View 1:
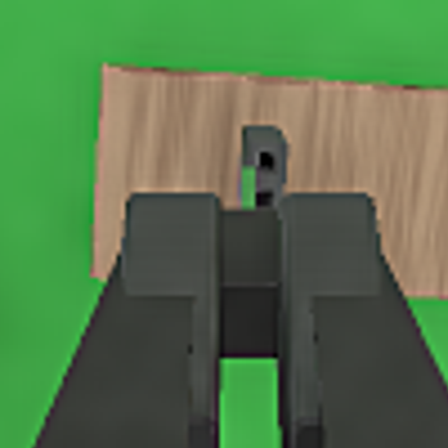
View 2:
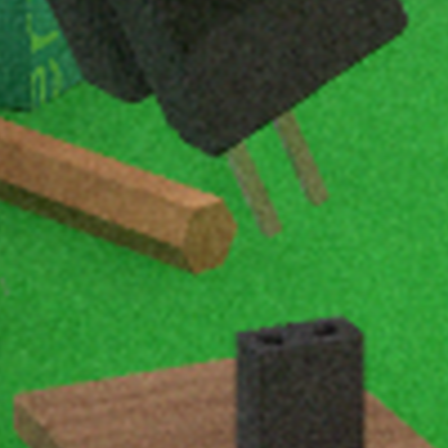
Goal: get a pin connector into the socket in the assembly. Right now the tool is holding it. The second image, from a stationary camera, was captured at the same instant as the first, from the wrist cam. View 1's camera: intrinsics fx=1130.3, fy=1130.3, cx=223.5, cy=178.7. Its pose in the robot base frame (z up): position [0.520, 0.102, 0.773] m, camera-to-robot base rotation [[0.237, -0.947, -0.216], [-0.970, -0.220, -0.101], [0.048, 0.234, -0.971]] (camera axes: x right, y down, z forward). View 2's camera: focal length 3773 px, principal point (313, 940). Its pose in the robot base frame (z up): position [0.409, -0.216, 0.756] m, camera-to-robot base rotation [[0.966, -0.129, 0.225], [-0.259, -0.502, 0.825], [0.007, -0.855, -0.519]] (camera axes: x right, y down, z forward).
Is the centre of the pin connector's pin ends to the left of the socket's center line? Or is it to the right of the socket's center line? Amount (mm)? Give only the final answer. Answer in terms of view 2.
0 mm

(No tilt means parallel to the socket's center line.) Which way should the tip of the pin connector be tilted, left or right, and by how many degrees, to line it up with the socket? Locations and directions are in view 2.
Left, 22 degrees

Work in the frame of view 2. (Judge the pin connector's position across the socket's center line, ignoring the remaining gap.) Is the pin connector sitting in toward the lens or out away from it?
out

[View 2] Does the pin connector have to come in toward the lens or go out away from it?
in

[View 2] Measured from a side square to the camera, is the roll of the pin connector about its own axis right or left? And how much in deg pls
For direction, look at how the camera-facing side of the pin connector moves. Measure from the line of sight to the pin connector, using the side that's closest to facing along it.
Can't tell exactly from this view: somewhere between 2 degrees right and 30 degrees right. I'd look again from closer, or from another side.

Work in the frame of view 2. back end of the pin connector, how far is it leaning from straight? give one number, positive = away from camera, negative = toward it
-9°

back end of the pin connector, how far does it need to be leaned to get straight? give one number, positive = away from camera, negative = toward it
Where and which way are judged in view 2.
+9°

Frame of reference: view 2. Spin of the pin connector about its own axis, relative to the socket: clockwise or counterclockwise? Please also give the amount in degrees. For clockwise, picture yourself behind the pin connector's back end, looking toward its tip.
Counterclockwise, 5 degrees
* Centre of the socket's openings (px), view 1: (265, 180)
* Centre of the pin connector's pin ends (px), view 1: (247, 190)
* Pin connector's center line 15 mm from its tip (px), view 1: (249, 272)
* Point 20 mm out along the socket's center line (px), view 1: (280, 221)
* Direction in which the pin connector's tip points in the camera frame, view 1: [0.01, -0.60, 0.80]
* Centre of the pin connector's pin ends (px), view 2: (295, 215)
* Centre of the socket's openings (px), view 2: (300, 334)
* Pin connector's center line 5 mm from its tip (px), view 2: (274, 167)
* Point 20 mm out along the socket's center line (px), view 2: (301, 111)
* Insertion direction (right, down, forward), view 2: [-0.01, 0.86, 0.52]
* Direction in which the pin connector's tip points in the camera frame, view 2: [0.37, 0.71, 0.60]
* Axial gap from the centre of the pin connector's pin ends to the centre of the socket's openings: 10 mm
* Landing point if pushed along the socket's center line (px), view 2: (295, 320)
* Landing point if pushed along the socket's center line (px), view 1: (242, 172)

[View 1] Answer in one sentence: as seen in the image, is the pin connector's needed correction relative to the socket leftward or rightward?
Its needed correction is rightward.

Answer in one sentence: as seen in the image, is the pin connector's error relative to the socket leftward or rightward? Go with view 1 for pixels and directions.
Its error is leftward.
